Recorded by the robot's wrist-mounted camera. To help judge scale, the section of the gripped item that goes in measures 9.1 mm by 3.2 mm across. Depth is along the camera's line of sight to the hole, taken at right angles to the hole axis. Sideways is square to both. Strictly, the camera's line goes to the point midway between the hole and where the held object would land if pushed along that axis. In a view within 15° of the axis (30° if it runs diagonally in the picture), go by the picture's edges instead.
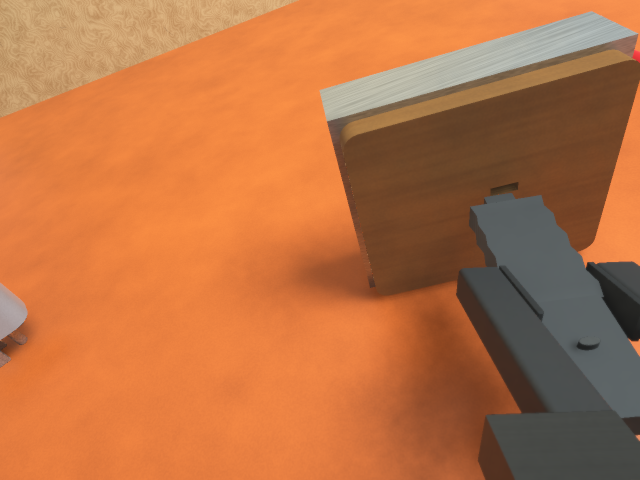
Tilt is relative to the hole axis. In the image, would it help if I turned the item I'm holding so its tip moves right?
No
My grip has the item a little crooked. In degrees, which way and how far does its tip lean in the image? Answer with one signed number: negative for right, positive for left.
-4°
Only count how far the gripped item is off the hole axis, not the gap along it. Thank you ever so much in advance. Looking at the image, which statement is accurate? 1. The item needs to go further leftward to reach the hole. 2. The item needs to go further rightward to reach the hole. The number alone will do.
2
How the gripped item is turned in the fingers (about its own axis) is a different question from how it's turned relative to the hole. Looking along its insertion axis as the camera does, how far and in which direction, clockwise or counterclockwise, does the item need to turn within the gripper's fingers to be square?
It needs to turn 9° clockwise in the fingers.
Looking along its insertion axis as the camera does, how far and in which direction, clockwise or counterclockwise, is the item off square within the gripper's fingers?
It's 9° counterclockwise off square in the fingers.
